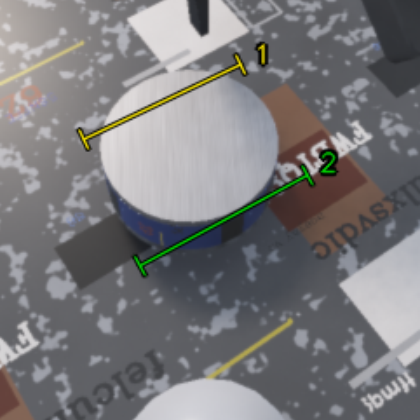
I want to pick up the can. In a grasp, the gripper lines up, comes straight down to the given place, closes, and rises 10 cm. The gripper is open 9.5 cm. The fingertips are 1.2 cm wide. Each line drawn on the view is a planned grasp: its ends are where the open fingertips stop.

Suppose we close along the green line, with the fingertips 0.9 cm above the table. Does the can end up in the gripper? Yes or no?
No
